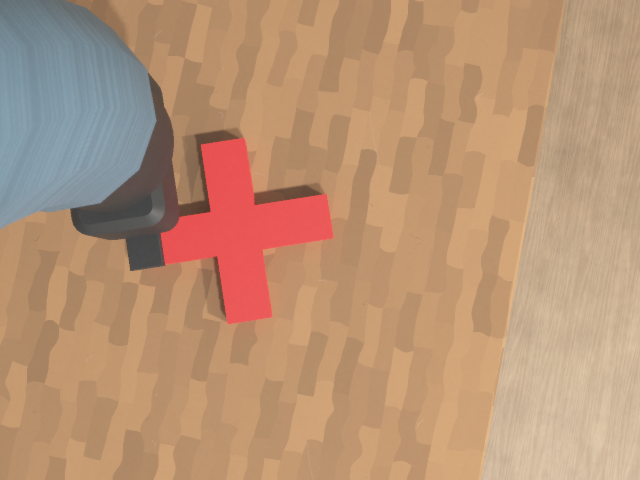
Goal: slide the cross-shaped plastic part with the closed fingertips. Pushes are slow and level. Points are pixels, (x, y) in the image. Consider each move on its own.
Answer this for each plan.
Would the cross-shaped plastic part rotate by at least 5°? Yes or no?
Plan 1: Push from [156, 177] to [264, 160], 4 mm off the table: Yes
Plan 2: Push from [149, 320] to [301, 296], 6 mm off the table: Yes
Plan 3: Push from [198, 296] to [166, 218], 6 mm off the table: Yes
